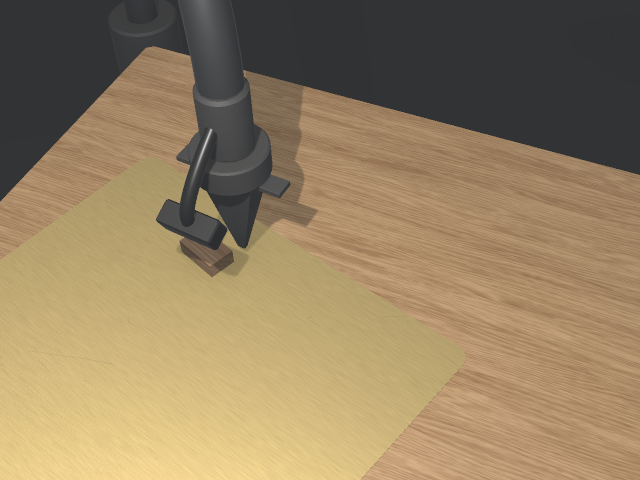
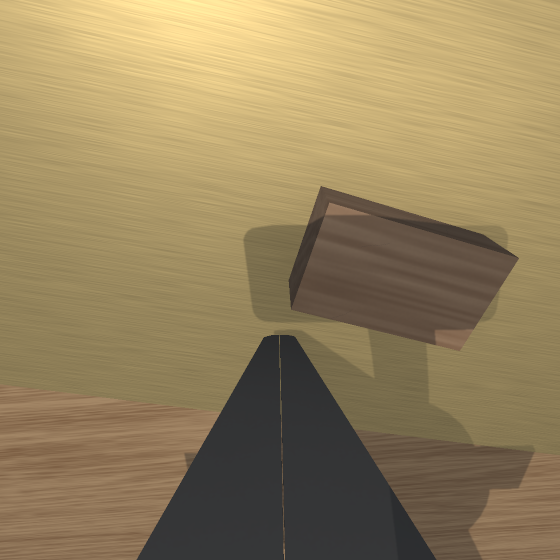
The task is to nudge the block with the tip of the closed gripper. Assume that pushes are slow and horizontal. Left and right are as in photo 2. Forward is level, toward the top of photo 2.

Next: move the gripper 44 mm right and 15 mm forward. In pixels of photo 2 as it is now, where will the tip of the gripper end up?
(442, 293)

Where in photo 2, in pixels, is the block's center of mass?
(391, 270)

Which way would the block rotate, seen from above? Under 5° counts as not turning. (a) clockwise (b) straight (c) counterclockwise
c
